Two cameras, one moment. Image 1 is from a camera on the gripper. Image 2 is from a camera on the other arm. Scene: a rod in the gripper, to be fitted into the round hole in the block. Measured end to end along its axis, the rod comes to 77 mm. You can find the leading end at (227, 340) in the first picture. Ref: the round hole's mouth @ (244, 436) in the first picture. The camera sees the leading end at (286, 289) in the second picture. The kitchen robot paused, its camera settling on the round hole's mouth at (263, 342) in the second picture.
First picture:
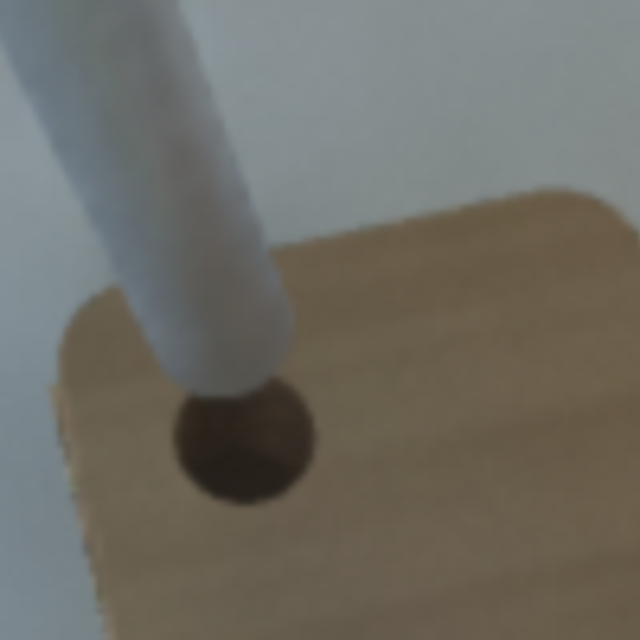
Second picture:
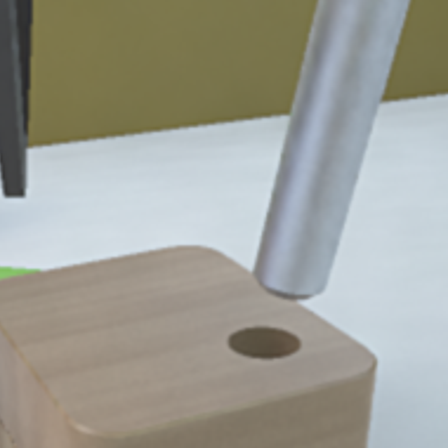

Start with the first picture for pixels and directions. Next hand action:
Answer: Swing the rod's back end 10° right, pivoting on its leading end. Shift the rod 1.5 mm right and 3.7 mm towards the camera. Then guide it straight in.
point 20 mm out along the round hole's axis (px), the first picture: (250, 338)
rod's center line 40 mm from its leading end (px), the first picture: (108, 64)
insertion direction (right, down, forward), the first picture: [0.00, 0.31, 0.95]
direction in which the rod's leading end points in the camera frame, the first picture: [0.18, 0.34, 0.92]
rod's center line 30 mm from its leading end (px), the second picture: (348, 54)
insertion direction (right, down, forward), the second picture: [0.05, 0.88, 0.48]
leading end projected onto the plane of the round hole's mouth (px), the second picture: (282, 353)
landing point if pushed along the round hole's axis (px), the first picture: (225, 386)
